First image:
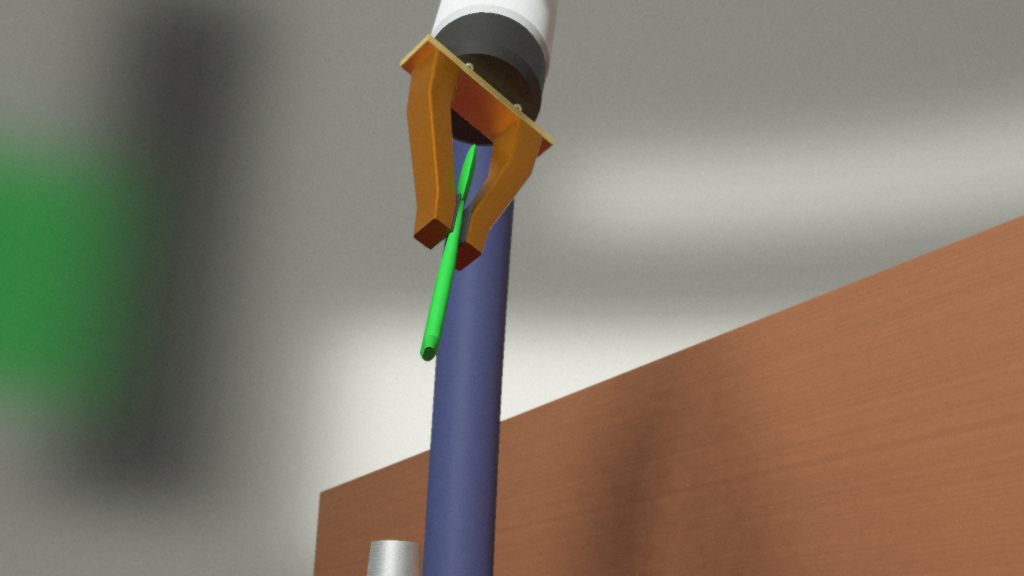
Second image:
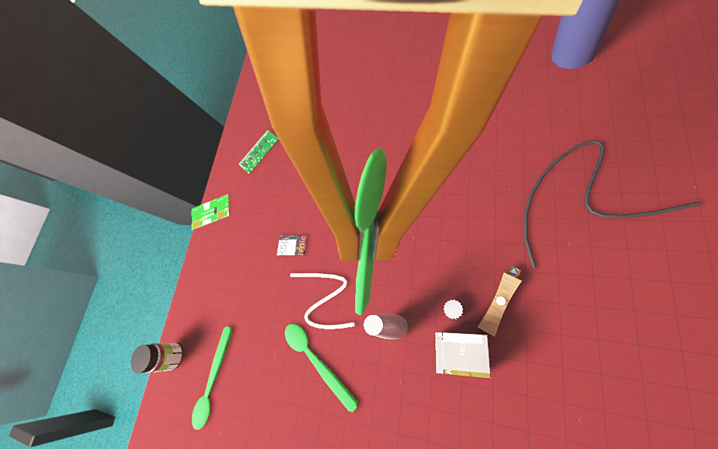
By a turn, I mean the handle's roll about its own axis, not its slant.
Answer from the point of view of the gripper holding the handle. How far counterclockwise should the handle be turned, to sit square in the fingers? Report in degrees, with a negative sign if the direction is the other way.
28
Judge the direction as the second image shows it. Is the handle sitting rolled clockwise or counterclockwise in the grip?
Clockwise
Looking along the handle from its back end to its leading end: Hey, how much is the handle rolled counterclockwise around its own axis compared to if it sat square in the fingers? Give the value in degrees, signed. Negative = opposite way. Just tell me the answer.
-28
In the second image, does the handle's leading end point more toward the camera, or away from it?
Away
